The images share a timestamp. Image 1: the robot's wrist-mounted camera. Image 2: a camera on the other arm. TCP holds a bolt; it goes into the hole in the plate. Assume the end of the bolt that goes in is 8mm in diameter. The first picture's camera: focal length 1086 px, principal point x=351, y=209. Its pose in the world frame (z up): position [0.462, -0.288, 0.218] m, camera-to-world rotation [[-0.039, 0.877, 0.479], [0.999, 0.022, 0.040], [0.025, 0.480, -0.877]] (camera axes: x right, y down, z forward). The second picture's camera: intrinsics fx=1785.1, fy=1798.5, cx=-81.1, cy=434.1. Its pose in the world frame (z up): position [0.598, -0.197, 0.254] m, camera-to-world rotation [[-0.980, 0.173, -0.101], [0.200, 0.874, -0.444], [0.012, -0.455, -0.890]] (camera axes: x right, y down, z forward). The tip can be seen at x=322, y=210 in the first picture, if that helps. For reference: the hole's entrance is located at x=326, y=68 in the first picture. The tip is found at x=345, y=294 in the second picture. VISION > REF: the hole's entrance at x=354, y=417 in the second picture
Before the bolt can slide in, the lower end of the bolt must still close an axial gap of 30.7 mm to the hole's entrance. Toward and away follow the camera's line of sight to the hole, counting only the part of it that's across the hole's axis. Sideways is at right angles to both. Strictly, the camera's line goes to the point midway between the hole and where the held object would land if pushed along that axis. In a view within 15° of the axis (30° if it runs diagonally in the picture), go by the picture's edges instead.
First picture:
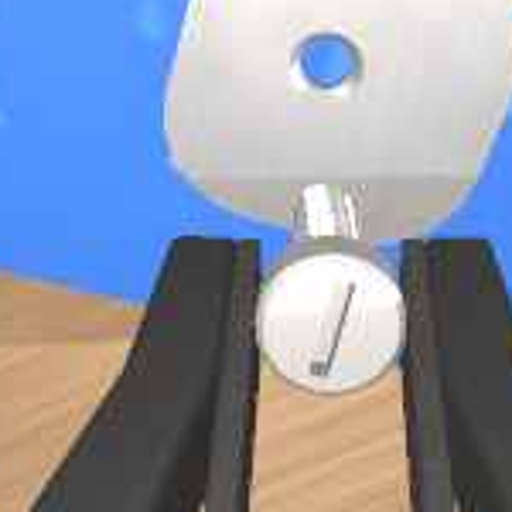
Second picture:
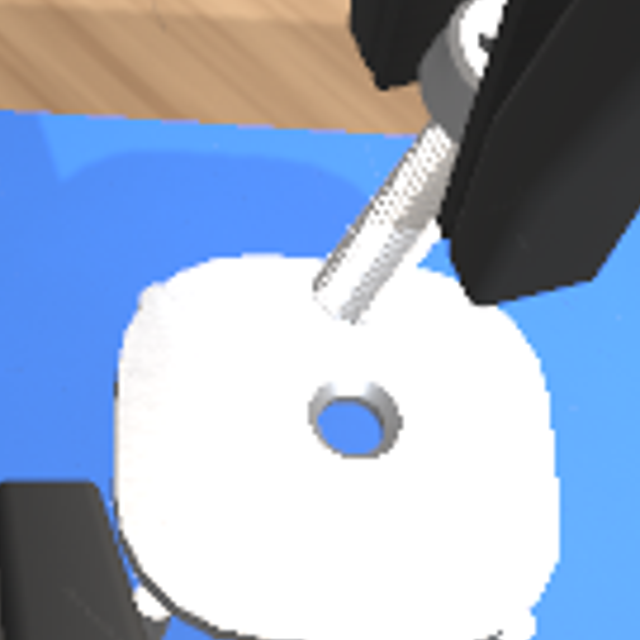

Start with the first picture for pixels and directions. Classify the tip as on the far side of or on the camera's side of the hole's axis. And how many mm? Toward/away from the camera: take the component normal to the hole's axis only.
far side, 8.2 mm
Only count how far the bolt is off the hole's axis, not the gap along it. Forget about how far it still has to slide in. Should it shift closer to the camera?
Yes
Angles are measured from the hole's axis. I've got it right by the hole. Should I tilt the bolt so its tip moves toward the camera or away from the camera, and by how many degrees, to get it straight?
Tip toward the camera, 11°
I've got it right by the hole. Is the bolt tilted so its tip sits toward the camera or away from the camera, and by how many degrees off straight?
Tip away from the camera, 11°
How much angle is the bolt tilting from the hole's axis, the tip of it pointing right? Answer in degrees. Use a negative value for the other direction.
-1
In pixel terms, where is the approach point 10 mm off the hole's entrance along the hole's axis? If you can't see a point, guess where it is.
x=326, y=93
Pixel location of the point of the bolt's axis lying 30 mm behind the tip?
x=329, y=292
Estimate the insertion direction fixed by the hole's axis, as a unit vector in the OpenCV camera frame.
[-0.02, -0.48, 0.88]
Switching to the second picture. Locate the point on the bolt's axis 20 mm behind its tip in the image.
x=430, y=184
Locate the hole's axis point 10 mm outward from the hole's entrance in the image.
x=374, y=378
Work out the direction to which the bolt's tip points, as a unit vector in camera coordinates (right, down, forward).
[-0.21, 0.47, 0.86]
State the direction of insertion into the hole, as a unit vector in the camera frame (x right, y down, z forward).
[-0.01, 0.46, 0.89]
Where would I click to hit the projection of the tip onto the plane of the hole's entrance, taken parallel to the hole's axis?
x=289, y=427
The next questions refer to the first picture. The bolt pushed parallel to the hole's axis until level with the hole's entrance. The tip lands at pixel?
x=322, y=117
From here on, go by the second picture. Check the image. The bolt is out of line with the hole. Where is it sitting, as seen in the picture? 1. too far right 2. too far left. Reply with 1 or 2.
2
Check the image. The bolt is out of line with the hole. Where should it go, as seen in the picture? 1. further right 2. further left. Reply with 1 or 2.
1
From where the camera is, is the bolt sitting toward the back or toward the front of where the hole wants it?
front
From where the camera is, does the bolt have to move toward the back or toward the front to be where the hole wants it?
back
